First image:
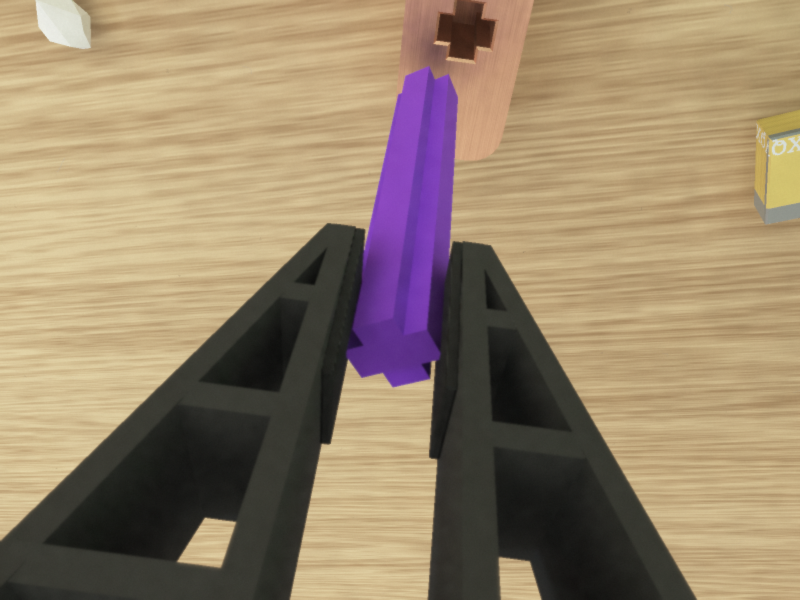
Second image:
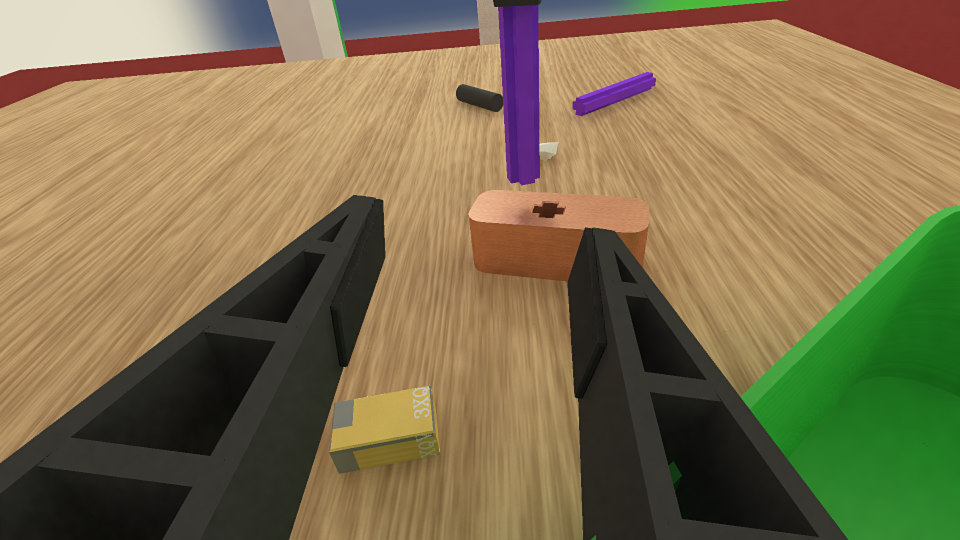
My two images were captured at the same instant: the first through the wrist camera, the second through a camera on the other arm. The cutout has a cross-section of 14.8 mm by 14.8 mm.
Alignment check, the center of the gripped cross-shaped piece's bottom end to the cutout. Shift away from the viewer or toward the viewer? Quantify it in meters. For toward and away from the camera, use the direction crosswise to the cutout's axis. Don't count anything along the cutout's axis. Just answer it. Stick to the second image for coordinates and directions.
toward, 0.0101 m
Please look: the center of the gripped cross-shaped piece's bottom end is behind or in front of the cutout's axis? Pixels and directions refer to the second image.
behind
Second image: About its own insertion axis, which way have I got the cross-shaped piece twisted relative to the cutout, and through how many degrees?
Counterclockwise, through 30 degrees.
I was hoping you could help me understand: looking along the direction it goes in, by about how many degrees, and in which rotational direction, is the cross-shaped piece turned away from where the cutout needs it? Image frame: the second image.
30° counterclockwise
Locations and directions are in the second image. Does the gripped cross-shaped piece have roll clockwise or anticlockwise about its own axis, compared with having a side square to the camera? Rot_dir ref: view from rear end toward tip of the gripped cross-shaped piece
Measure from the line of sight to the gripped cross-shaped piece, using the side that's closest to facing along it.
anticlockwise
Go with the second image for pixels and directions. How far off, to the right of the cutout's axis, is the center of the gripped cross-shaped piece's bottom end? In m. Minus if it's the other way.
-0.0116
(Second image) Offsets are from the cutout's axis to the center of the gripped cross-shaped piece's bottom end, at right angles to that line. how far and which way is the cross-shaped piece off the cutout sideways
11.6 mm left
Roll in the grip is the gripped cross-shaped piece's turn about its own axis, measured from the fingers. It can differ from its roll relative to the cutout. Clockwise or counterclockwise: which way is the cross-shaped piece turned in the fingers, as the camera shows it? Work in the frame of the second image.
counterclockwise
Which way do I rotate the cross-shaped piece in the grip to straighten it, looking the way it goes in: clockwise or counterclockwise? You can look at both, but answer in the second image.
clockwise
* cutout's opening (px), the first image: [465, 32]
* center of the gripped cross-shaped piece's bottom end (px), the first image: [428, 95]
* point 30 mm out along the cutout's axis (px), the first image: [463, 79]
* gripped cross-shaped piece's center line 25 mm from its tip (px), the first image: [421, 141]
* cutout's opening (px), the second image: [548, 209]
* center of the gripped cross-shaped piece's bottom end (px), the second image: [523, 177]
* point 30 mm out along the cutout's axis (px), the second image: [548, 150]
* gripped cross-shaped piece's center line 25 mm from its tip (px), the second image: [521, 127]
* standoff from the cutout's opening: 0.0121 m
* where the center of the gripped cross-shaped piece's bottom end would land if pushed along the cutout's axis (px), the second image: [524, 200]
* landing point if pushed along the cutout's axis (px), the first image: [430, 77]
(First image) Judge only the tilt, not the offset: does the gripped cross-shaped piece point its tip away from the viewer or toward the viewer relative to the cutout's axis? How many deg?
0°
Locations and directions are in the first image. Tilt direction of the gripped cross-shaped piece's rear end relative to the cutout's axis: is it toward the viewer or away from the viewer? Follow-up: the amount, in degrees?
0°
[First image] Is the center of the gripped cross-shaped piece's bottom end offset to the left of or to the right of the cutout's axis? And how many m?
left, 0.0084 m
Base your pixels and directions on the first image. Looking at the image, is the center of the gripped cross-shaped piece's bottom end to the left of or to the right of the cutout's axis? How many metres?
left, 0.0084 m
